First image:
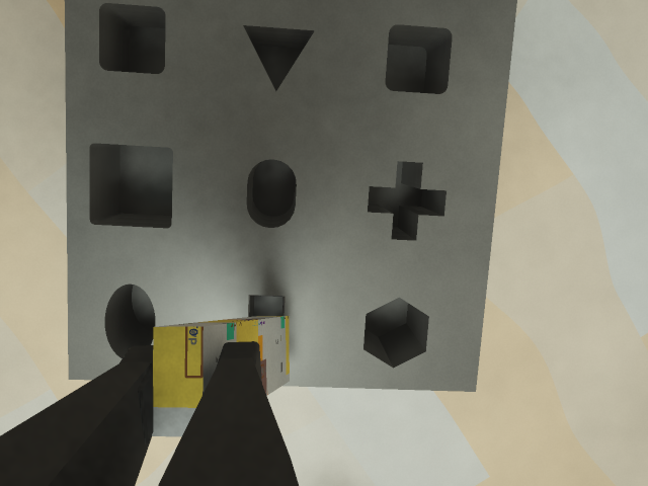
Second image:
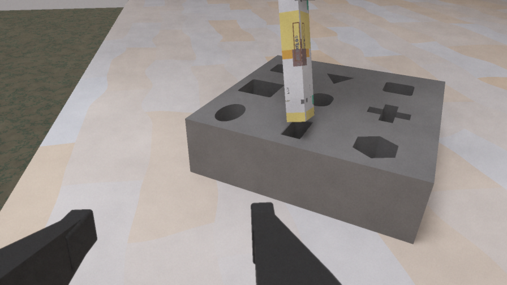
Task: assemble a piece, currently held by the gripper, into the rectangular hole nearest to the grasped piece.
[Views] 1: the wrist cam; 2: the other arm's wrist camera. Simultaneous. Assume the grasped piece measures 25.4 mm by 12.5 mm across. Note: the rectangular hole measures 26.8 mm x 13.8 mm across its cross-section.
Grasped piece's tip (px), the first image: (273, 348)
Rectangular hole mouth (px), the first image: (265, 328)
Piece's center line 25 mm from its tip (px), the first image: (256, 354)
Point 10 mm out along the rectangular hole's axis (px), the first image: (264, 335)
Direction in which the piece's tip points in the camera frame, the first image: [0.16, 0.10, 0.98]
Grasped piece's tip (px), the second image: (301, 118)
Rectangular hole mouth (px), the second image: (297, 128)
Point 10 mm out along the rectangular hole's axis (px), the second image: (298, 115)
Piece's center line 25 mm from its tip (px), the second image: (298, 81)
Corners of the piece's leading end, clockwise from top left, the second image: (286, 122), (297, 115), (314, 115), (305, 121)
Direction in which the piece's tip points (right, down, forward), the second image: [0.09, 0.97, 0.22]
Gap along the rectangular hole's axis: 11 mm
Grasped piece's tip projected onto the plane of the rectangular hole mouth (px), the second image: (299, 132)
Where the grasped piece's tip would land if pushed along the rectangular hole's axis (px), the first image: (274, 339)
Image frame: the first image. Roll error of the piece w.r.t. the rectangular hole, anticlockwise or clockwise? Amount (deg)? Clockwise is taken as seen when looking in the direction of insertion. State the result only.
Anticlockwise, 5°
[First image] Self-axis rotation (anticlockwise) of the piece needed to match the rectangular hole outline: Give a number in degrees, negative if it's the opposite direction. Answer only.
-5
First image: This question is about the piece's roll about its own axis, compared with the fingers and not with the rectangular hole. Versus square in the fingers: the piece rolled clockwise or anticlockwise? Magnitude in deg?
Clockwise, 1°
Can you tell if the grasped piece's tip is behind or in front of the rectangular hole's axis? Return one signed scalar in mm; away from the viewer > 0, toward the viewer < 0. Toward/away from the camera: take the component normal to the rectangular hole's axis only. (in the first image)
5
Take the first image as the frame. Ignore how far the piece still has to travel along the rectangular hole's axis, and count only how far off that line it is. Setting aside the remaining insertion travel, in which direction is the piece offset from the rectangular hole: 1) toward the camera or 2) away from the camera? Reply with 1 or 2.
2
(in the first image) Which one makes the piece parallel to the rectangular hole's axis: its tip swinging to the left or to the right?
Left
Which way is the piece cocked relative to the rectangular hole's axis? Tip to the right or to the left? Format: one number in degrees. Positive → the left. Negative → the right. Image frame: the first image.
-14
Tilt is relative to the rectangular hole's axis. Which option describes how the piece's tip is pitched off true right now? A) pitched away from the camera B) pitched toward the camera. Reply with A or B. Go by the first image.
A
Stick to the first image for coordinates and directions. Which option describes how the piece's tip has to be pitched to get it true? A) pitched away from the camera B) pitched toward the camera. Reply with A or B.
B
